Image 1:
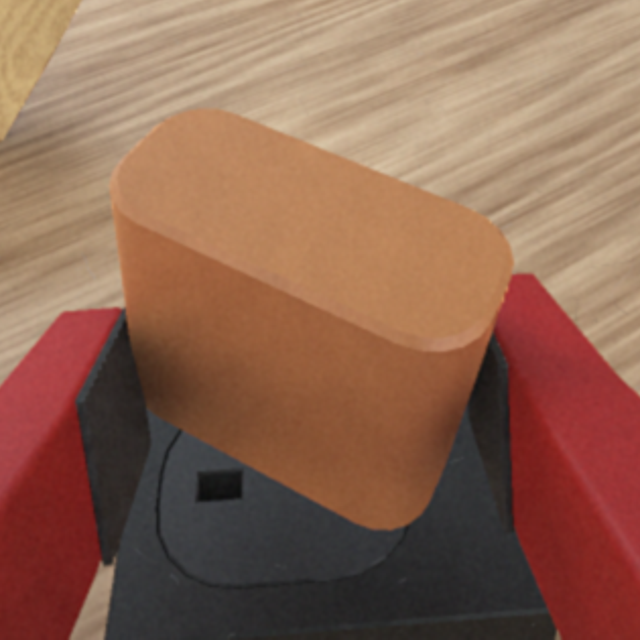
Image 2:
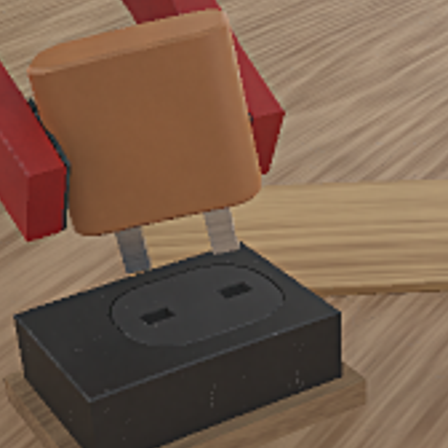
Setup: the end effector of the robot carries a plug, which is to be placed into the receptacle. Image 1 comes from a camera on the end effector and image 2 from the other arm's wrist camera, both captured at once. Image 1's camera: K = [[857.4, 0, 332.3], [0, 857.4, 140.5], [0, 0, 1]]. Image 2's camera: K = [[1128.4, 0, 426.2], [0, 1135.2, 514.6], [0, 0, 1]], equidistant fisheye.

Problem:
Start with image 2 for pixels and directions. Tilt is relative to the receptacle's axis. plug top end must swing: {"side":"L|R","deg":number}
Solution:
{"side":"R","deg":9.3}
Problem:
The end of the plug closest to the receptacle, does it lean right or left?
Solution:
It leans right.
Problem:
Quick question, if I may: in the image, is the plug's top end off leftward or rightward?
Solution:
It is off 9.3° leftward.
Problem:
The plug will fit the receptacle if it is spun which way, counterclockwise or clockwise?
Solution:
counterclockwise
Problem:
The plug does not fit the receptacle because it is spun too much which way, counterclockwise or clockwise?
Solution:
clockwise
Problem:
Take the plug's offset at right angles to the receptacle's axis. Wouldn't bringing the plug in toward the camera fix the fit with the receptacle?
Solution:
Yes
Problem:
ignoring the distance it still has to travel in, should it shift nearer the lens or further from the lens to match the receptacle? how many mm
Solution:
nearer the lens, 2.4 mm
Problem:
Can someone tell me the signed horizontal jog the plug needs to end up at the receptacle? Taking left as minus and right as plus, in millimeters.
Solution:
+2.5 mm
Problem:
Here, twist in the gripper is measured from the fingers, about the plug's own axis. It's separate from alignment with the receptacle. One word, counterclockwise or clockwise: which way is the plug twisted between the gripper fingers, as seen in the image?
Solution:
clockwise
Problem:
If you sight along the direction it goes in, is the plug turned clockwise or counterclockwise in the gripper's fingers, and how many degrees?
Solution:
Clockwise, 29.9 degrees
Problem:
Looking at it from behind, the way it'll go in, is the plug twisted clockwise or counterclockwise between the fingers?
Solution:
clockwise
